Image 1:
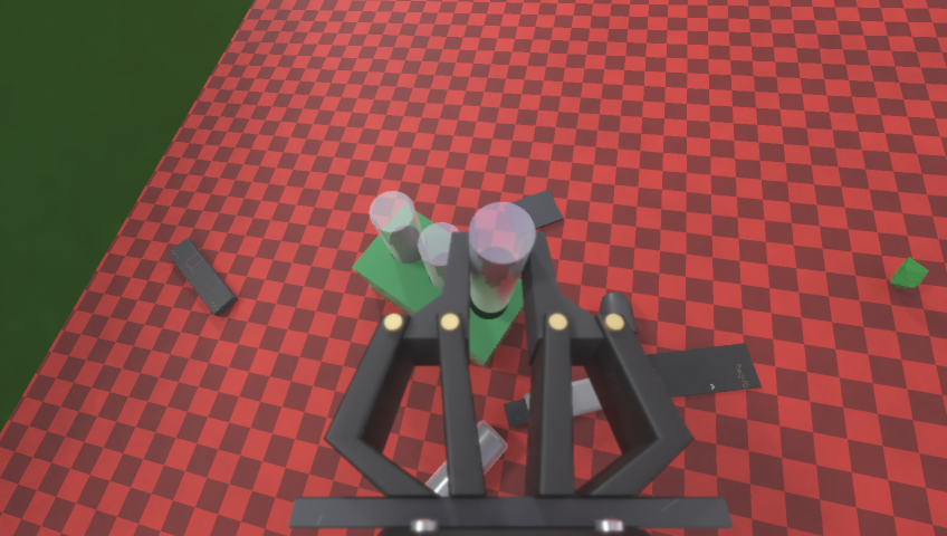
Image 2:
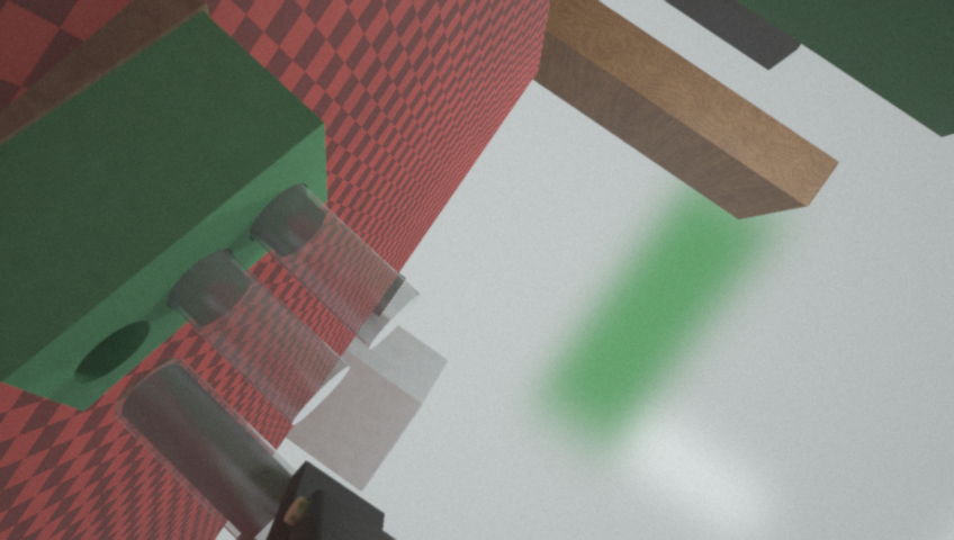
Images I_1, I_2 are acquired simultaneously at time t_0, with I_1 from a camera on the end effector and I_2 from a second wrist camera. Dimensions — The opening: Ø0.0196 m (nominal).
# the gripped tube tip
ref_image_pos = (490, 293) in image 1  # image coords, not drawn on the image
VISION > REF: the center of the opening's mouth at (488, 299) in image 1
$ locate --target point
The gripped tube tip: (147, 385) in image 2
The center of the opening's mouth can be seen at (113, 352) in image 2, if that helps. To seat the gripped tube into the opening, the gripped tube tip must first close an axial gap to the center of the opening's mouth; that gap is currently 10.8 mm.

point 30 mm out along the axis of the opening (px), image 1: (491, 284)
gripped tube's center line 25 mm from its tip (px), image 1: (493, 279)
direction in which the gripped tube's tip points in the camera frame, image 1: [0.00, 0.30, 0.96]
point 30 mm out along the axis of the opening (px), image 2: (204, 443)
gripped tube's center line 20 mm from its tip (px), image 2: (208, 445)
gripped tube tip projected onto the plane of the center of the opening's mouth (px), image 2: (115, 352)
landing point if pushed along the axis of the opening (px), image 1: (489, 298)
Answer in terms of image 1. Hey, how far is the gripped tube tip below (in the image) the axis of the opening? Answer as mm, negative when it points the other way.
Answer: -0.8
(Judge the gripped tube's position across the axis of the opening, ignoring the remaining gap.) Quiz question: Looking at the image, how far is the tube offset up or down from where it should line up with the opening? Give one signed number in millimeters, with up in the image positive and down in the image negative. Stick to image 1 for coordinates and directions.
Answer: +0.8 mm
